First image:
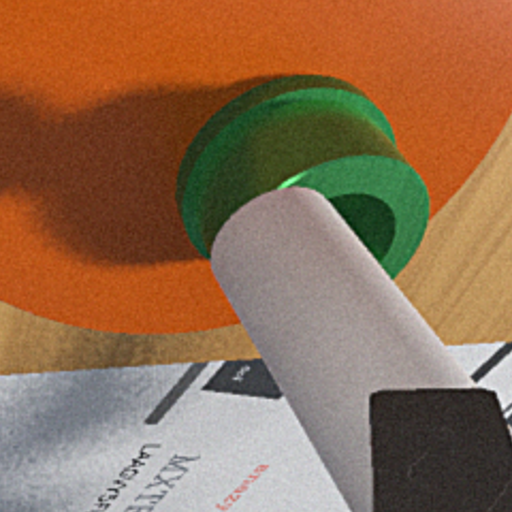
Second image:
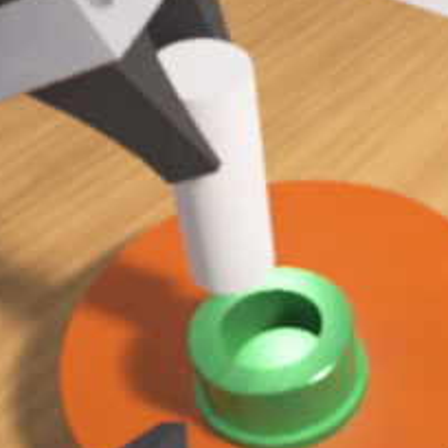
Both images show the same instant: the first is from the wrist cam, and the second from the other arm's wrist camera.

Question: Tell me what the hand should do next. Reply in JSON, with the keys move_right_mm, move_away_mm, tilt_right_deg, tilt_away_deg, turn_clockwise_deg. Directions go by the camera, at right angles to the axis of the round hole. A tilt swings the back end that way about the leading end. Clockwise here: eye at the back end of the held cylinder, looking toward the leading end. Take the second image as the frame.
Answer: {"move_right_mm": 4.8, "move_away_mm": -16.3, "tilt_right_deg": -4, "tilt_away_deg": 2, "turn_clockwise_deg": 0}
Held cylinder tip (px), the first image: (273, 242)
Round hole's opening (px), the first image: (332, 250)
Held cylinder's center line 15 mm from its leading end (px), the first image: (326, 318)
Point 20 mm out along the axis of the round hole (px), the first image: (390, 342)
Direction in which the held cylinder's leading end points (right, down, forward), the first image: [-0.48, -0.65, 0.60]
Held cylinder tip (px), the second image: (232, 263)
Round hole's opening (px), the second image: (270, 326)
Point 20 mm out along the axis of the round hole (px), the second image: (255, 263)
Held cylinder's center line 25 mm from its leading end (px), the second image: (218, 179)
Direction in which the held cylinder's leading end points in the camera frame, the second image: [-0.06, 0.65, 0.75]
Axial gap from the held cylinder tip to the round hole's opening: 6 mm
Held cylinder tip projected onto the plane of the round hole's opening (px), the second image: (236, 280)
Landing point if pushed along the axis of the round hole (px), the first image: (259, 215)

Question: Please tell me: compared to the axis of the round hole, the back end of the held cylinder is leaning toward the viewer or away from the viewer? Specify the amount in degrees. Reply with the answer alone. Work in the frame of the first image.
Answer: 2 deg away

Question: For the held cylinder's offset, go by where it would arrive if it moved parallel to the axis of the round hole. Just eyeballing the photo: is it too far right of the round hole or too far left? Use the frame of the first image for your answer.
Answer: It's too far left.

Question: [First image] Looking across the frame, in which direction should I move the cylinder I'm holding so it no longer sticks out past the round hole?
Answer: To the right.
